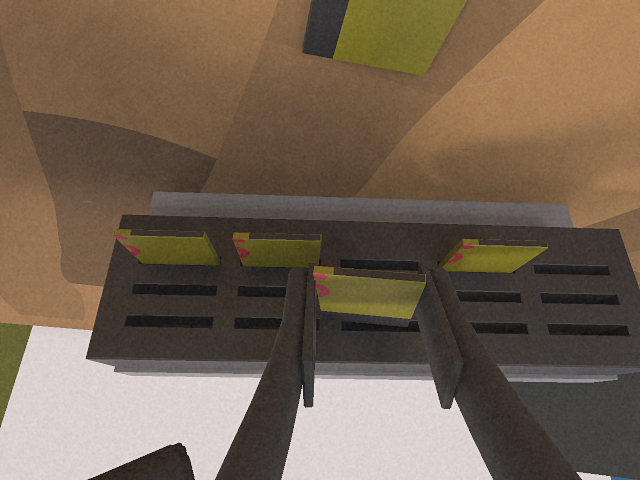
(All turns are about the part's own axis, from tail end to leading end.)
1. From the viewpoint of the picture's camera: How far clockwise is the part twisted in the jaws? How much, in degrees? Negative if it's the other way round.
6
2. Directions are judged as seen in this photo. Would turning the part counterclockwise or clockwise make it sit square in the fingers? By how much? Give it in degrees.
6° counterclockwise
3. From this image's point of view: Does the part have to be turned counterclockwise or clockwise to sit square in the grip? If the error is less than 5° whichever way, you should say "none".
Counterclockwise
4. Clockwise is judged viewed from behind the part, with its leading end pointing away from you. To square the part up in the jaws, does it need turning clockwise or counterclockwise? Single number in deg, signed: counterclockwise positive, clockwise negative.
6
